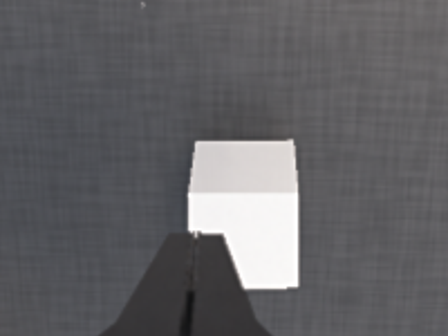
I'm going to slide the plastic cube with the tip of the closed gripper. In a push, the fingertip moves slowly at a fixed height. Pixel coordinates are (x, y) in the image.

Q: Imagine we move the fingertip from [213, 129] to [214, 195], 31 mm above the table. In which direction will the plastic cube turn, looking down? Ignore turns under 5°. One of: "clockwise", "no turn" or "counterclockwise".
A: counterclockwise
